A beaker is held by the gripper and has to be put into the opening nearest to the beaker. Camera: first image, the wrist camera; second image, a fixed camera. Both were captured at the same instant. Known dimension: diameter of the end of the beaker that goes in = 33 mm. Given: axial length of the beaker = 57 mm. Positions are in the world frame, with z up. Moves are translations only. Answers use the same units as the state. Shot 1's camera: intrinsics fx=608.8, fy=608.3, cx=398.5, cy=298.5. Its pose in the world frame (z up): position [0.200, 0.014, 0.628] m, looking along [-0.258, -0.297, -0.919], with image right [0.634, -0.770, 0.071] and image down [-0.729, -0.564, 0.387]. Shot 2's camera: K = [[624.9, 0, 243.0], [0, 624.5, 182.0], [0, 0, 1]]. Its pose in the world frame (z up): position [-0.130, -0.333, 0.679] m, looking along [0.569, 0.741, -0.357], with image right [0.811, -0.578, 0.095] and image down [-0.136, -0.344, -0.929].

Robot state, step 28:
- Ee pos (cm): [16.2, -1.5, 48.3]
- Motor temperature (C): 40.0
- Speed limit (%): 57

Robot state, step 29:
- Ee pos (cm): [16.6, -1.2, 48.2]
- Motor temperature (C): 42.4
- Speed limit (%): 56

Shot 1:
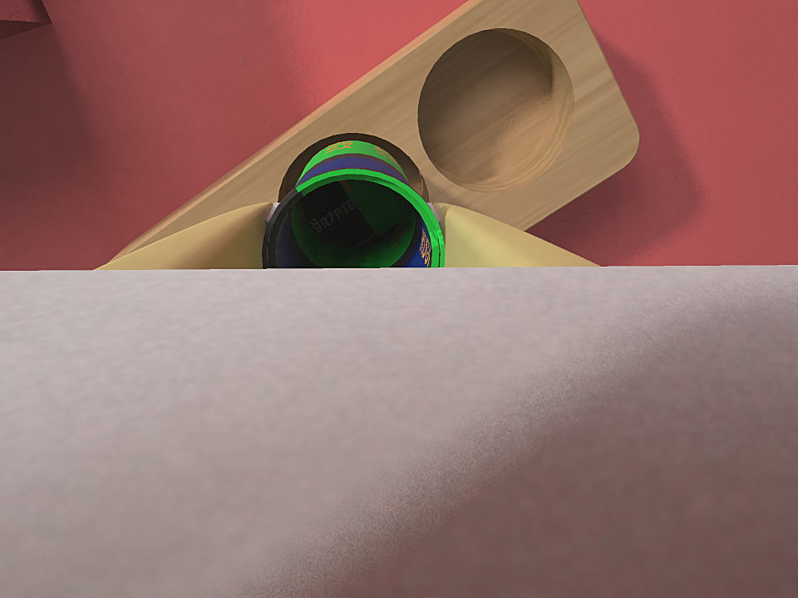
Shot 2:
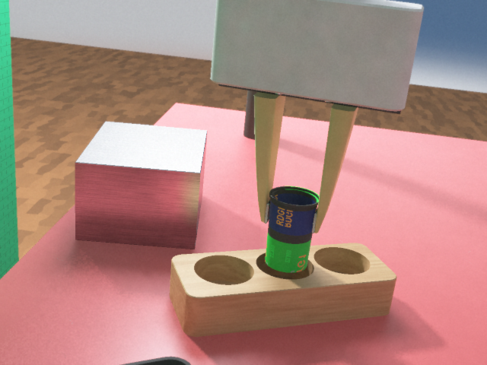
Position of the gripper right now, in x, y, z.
[16.6, -1.2, 48.2]
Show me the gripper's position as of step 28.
[16.2, -1.5, 48.3]
